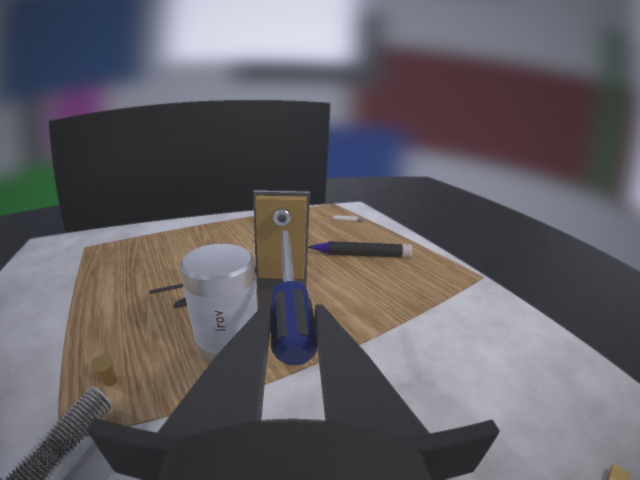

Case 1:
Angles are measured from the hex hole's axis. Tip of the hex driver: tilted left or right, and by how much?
Left by 5°
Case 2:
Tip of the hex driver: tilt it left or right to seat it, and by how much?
Right by 5°
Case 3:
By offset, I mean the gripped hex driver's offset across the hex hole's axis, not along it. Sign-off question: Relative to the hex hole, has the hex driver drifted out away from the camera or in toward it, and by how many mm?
Out away from the camera, 8 mm
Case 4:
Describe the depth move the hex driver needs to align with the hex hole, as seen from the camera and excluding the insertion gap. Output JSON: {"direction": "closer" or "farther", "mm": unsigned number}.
{"direction": "closer", "mm": 8}
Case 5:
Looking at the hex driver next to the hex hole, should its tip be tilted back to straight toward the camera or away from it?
Its tip should be tilted back away from the camera.
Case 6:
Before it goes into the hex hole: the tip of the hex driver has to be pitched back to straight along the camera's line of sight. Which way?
Away from the lens
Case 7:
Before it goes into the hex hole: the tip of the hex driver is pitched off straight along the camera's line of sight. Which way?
Toward the lens
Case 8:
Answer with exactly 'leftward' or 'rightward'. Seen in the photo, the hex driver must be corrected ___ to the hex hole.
leftward
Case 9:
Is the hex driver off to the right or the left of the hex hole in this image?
The right
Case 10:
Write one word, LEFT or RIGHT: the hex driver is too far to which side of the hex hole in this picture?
RIGHT
